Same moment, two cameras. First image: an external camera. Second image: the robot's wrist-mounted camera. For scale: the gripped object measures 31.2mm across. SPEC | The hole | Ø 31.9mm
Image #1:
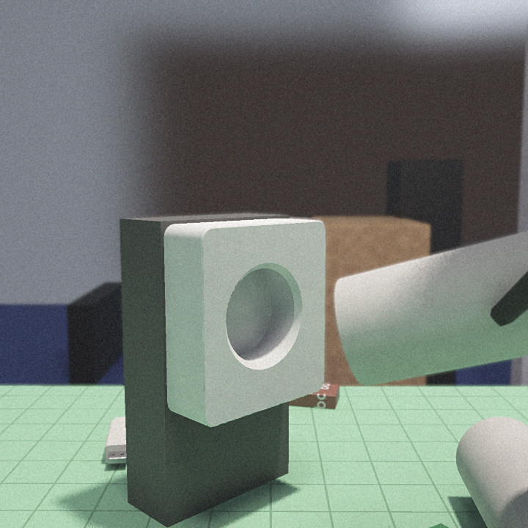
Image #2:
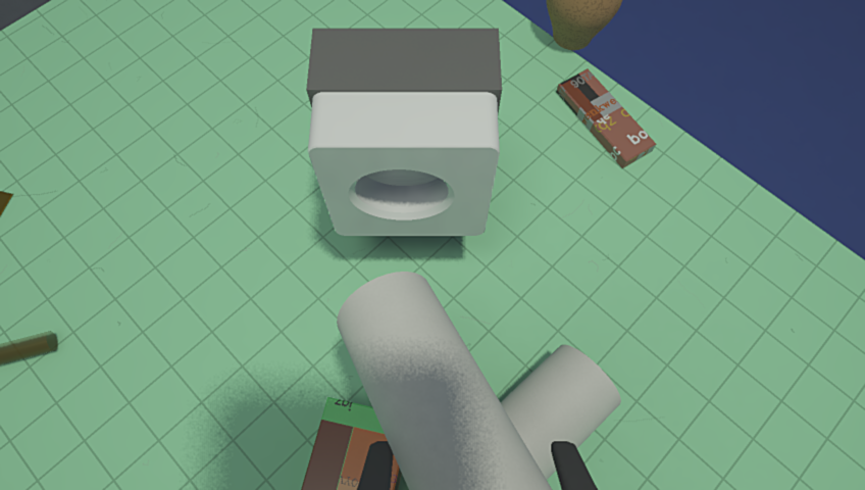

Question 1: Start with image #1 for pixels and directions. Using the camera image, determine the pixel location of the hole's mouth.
(266, 316)
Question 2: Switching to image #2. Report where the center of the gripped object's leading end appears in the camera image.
(384, 307)
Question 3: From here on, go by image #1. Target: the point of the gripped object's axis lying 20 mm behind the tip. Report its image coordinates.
(423, 316)
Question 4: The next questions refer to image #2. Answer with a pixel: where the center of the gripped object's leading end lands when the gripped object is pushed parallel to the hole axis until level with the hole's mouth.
(388, 193)
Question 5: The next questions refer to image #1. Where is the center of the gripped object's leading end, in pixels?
(353, 331)
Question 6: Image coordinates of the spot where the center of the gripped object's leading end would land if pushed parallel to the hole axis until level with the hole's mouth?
(256, 312)
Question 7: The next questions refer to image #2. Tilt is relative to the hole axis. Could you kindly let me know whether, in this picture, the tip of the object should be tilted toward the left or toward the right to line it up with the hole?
The tip should be tilted toward the right.
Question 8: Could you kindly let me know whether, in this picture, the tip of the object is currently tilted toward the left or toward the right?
The tip is tilted toward the left.
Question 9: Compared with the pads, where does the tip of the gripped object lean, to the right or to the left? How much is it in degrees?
25° left
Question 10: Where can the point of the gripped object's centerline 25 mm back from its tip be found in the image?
(418, 372)
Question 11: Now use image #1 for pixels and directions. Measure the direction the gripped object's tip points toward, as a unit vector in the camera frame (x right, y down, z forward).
[-0.90, 0.25, 0.35]
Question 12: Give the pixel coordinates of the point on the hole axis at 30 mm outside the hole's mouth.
(335, 330)
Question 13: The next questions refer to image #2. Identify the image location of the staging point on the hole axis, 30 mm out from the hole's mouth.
(399, 279)
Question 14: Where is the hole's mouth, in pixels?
(401, 196)
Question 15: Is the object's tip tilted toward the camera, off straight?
No.
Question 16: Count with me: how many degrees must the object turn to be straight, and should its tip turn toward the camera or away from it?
20 degrees, toward the camera.
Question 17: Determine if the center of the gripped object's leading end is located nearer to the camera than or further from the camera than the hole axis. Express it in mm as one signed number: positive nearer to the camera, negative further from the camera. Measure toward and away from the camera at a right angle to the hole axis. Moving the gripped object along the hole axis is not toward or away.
+1.7
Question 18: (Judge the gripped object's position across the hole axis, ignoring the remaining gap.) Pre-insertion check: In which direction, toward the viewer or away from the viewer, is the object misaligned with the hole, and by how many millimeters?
Toward the viewer, 1.7 mm
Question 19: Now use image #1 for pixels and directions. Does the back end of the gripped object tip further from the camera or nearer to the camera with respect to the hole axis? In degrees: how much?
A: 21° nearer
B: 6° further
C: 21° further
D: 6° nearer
C
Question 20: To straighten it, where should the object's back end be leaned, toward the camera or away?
It should be leaned toward the camera.
